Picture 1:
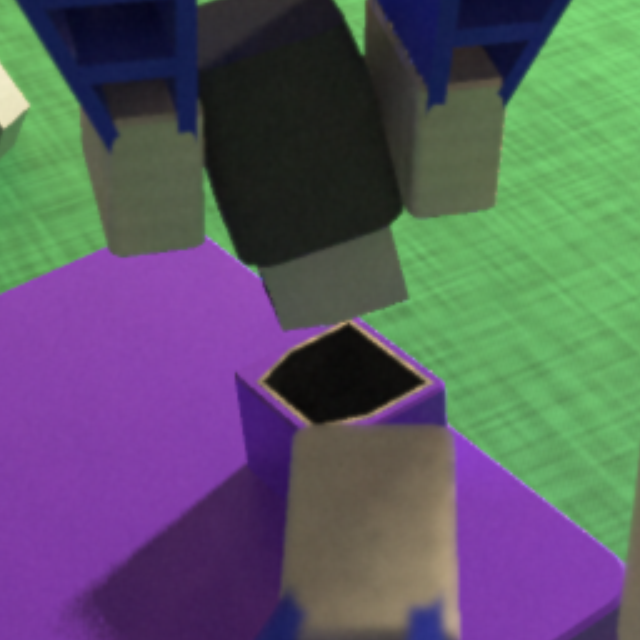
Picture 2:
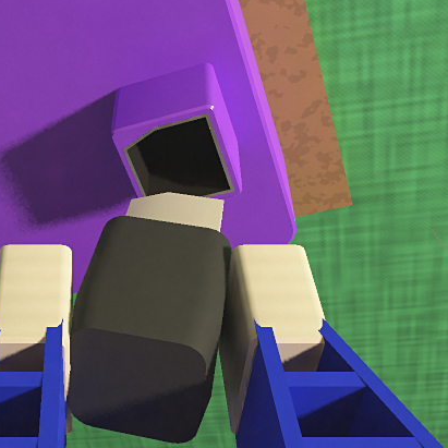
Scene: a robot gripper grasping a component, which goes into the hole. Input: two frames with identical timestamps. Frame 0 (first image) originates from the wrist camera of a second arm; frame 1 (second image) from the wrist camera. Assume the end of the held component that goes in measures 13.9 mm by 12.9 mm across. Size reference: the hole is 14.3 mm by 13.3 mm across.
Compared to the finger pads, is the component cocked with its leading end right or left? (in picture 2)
Right

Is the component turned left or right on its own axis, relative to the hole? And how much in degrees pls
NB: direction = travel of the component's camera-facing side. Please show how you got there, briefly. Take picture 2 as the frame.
Across its leading end, its midline runs from [130, 226] to [218, 239]
Matched to the hole, that would run from [132, 239] to [217, 225]
So it's rolled about 21° right
=> Right, 21 degrees

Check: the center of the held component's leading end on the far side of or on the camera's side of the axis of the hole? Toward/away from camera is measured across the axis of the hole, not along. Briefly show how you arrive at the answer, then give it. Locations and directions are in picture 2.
Picture 2: leading end at [174, 232], hole at [177, 164]
Picture 1: leading end at [332, 288], hole at [338, 377]
Let g be the gap along the axis, d the offset away from picture 2's camera, and s the offset to the right in picture 2
s ≈ -0.3 mm
In picture 2 it looks 9.9 mm out along the axis: 0.58 g + 0.81 d = 9.9
In picture 1 it looks 9.2 mm out along the axis: 0.78 g - 0.61 d + 0.16 s = 9.2
Solving: g = 13.7 mm, d = 2.4 mm
=> Far side

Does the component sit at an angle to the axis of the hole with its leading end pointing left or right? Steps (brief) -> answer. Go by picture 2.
Leading end at [174, 232]
30 mm back along its center line: [135, 383]
If it were straight, that would be at [171, 405]
The difference has a component of 35.9 px left
At about 8.9 px/mm, that's 35.9 / 8.9 = 4.0 mm
Its back end leans asin(4.0 / 30) = 8° that way, so its leading end points right
=> Right

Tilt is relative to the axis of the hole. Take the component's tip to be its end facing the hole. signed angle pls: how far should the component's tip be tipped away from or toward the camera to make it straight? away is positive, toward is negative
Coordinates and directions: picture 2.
-6°

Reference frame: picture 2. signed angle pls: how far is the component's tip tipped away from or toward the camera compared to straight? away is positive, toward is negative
+6°
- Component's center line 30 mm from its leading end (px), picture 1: [256, 25]
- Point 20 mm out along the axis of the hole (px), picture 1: [323, 225]
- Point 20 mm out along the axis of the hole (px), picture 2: [176, 249]
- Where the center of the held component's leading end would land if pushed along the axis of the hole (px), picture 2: [174, 176]
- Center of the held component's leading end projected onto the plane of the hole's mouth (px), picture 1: [342, 391]
